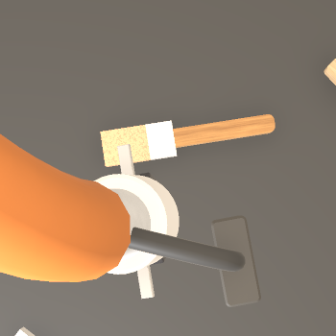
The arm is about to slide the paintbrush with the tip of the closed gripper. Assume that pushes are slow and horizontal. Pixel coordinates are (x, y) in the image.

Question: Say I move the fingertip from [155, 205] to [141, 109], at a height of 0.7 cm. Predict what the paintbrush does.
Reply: It slides, and turns clockwise by about 35° (seen from above).
